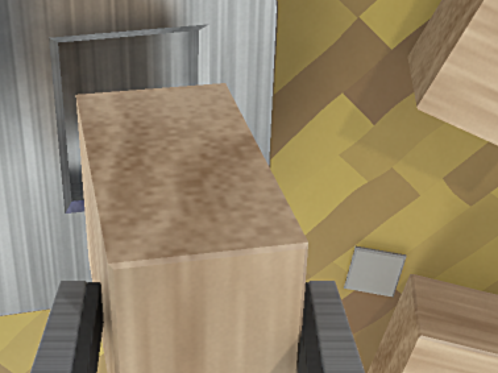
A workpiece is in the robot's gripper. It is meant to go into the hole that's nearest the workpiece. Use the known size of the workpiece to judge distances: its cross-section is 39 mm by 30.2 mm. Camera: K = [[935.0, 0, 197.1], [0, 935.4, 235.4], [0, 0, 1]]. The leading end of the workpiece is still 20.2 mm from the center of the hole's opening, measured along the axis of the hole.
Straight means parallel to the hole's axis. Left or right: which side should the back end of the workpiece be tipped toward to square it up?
Right
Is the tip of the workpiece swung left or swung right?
It's swung right.
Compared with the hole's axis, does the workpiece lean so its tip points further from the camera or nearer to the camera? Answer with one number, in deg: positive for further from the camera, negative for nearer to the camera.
+0.9
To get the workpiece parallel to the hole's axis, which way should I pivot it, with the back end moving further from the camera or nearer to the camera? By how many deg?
0.9° further
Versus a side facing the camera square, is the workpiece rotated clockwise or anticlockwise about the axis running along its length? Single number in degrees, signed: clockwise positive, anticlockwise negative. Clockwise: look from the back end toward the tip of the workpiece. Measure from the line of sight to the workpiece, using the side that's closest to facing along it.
+13.3
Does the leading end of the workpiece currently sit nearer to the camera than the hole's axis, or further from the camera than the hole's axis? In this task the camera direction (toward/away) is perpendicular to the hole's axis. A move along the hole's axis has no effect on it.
Further
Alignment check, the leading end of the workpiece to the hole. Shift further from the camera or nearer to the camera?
Nearer
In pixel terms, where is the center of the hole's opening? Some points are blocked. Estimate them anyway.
(134, 122)
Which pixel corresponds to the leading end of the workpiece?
(153, 172)
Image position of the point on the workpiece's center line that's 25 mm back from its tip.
(173, 235)
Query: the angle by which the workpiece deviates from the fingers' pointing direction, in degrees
10.7
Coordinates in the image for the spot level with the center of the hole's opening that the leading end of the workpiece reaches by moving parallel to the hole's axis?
(136, 130)
